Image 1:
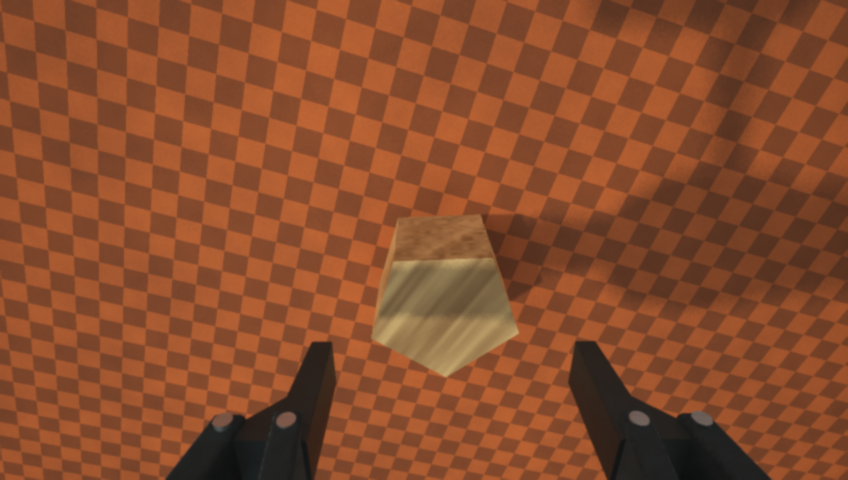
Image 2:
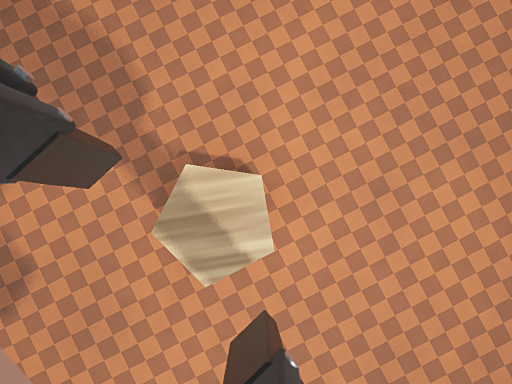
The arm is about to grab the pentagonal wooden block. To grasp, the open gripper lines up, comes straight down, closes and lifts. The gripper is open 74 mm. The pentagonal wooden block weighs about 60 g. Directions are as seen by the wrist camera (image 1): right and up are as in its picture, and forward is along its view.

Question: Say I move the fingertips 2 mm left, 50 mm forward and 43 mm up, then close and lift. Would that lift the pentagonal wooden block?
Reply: Yes.
